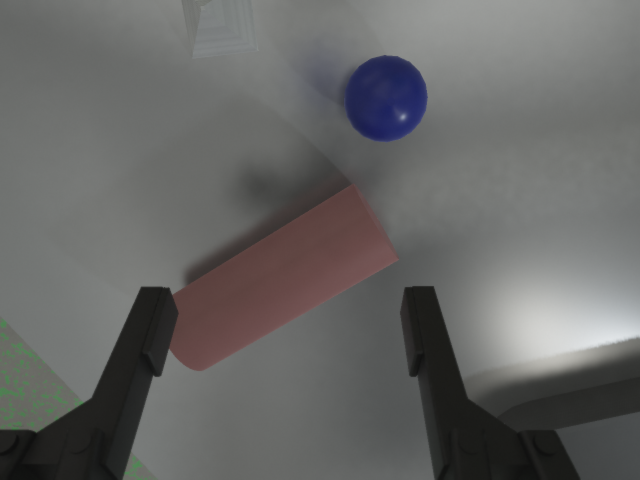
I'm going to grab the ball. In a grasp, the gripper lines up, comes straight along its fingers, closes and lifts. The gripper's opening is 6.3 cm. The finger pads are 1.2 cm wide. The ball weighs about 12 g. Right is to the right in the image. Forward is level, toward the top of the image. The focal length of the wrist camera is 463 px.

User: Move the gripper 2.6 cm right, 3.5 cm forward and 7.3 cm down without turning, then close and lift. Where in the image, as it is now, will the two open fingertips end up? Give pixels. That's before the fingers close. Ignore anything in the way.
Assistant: (286, 139) and (443, 138)

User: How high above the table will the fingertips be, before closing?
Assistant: 2.3 cm

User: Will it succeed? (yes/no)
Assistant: no
